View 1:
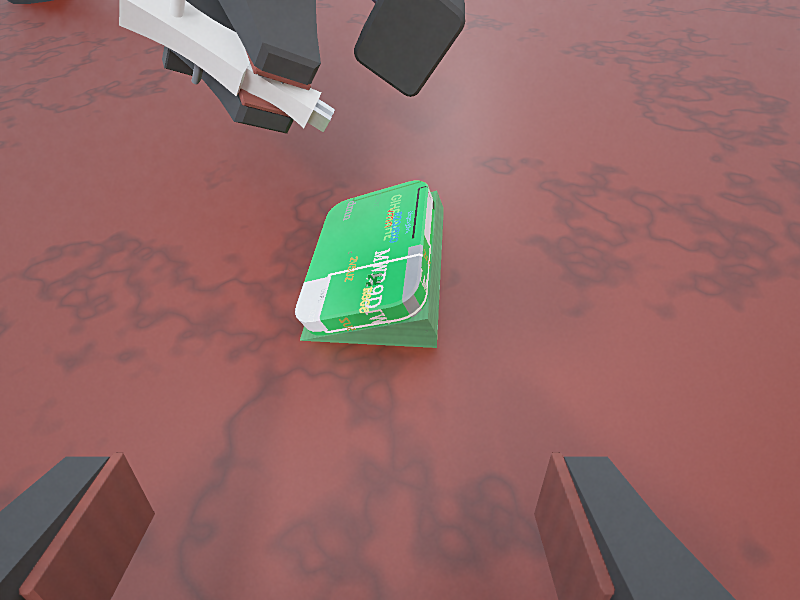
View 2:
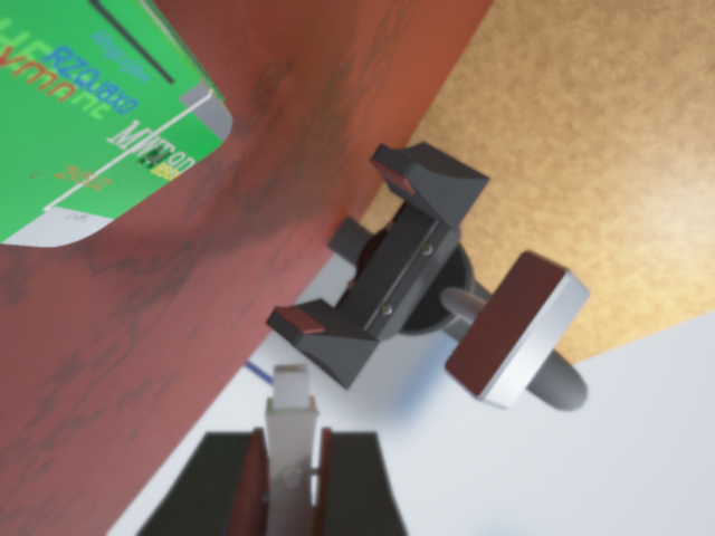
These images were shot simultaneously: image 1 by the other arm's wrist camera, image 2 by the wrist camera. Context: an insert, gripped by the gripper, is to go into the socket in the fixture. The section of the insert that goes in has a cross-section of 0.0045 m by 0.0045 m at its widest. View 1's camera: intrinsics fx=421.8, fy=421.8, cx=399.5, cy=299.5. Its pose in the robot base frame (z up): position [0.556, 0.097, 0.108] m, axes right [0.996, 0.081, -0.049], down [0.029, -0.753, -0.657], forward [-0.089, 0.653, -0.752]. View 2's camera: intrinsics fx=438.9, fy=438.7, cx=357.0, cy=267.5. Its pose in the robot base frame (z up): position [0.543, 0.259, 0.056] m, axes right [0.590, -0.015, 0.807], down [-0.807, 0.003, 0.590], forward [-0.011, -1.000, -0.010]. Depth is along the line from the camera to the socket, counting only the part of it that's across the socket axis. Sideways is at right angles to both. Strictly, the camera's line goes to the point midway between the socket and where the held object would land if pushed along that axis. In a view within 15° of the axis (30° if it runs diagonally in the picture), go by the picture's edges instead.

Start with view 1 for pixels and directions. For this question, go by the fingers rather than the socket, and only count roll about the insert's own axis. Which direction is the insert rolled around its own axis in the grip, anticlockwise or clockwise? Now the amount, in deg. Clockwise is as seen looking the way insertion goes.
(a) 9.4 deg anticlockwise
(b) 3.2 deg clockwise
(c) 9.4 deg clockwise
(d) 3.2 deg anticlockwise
c
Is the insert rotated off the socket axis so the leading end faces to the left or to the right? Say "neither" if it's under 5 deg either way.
Right
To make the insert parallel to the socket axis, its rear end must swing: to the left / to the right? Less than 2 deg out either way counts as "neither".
Right
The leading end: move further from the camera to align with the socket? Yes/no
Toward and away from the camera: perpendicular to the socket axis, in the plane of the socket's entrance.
No
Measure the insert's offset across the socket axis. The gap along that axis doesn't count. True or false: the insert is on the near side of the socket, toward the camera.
False
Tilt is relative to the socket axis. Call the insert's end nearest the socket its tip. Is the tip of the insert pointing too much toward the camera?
Yes
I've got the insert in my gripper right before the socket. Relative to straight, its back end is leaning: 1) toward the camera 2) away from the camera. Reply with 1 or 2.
2
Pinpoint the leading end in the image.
[329, 121]
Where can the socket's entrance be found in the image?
[373, 279]
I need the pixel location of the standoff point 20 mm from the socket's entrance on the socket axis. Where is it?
[343, 229]
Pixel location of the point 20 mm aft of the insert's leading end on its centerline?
[255, 74]
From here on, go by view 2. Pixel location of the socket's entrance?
[154, 157]
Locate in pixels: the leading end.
[291, 368]
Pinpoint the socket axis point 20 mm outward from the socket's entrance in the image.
[220, 253]
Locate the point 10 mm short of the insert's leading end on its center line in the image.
[291, 445]
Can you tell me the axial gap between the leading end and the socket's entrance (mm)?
41 mm
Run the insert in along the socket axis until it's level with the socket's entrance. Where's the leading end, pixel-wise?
[111, 107]
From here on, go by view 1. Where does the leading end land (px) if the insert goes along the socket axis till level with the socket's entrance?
[390, 237]
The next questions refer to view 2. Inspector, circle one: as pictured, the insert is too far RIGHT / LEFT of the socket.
Left
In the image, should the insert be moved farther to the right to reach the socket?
Yes
